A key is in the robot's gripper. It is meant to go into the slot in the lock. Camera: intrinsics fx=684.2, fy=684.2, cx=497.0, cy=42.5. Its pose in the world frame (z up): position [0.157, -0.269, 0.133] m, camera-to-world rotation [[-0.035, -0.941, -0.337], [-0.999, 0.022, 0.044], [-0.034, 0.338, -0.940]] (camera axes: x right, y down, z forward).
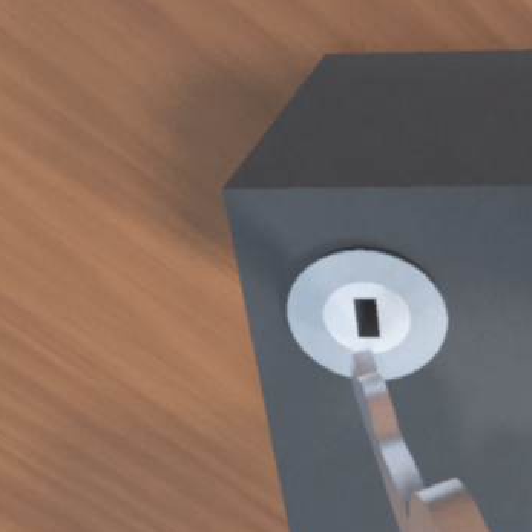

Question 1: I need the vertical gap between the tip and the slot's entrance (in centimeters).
0.22 cm

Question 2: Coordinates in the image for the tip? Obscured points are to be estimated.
(357, 355)

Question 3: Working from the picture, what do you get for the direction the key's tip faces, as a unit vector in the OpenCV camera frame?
[-0.40, -0.20, 0.89]

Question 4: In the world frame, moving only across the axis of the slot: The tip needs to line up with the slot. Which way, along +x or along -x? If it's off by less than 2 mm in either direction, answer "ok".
+x

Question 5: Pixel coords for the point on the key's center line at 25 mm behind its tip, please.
(407, 493)

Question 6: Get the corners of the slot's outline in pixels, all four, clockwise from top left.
(352, 297), (376, 297), (380, 337), (358, 337)

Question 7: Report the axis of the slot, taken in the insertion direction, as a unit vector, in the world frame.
[0.00, 0.00, -1.00]

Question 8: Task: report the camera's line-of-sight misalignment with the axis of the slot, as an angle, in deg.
43°

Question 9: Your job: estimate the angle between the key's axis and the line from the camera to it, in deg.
38°

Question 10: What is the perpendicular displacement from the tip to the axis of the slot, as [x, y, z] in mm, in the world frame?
[4.7, -1.3, 0.0]

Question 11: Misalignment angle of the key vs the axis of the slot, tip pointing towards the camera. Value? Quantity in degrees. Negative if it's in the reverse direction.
-15

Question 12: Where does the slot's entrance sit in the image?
(367, 318)

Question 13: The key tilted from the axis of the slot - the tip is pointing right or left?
left

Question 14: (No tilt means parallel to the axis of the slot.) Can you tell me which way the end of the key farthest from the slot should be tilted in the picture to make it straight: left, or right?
Left

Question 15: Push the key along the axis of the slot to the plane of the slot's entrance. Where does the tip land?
(361, 344)

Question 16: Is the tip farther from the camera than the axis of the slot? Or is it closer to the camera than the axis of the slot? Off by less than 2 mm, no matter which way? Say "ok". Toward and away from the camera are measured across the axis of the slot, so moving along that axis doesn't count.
farther

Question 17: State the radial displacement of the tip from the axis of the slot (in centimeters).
0.49 cm
